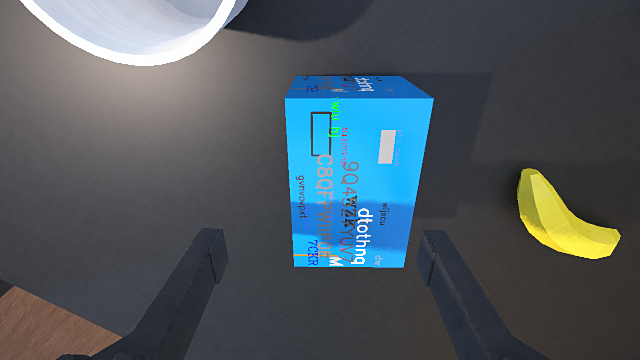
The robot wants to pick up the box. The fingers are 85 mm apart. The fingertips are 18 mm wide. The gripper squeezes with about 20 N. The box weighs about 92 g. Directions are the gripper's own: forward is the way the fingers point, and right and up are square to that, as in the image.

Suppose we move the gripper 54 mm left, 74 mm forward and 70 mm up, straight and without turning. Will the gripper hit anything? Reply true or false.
true

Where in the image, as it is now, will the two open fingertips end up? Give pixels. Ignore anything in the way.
(149, 56) and (302, 56)

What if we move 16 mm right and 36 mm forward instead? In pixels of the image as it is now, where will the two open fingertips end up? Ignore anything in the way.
(274, 201) and (428, 202)
